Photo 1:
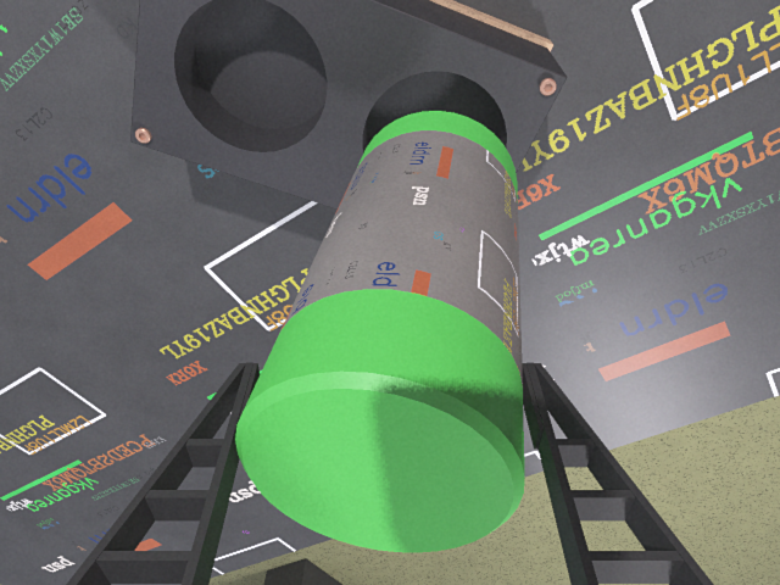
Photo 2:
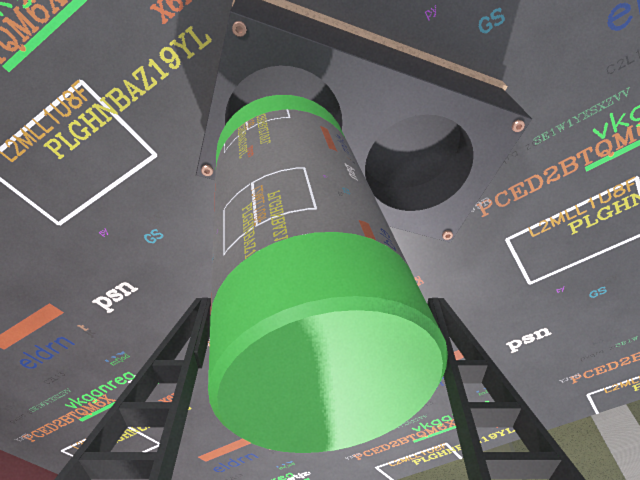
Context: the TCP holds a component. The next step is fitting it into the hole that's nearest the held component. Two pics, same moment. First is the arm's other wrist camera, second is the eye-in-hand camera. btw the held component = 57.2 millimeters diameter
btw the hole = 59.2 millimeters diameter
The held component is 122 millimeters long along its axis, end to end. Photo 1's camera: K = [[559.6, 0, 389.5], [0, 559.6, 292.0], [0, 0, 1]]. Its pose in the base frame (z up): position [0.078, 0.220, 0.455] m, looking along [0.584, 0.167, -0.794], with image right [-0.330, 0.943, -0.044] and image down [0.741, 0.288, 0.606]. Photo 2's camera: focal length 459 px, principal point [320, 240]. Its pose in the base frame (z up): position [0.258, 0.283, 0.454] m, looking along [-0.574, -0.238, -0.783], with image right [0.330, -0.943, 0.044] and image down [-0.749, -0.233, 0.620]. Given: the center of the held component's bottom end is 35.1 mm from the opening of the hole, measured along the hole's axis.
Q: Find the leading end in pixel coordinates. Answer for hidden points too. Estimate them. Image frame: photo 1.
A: [436, 186]

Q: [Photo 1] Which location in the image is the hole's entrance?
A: [434, 145]

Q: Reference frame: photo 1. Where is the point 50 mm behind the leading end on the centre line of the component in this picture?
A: [419, 266]

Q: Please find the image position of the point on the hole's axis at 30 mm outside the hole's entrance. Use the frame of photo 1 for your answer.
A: [435, 177]

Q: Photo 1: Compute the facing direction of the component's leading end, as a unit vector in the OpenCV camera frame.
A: [0.16, -0.62, 0.77]

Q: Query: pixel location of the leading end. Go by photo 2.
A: [282, 156]

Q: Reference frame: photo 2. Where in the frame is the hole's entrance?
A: [284, 125]

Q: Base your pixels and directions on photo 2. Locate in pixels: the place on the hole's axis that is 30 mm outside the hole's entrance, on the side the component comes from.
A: [283, 153]

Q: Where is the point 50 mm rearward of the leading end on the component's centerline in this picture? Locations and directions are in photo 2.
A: [296, 219]

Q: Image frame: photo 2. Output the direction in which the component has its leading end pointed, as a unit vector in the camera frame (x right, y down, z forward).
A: [-0.16, -0.59, 0.79]

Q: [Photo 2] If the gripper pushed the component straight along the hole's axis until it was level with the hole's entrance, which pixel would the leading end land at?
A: [283, 123]

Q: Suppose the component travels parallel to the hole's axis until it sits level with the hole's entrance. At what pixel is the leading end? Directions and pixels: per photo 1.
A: [434, 147]

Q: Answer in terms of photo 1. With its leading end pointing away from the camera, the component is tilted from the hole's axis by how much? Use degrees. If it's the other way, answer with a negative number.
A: -0.7

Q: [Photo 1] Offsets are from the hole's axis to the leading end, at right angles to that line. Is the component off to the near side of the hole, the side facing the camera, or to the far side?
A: far

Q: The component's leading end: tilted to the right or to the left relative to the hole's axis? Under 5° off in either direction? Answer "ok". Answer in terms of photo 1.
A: Right

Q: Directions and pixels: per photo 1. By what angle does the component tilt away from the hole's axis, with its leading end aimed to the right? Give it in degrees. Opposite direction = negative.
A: 6.9
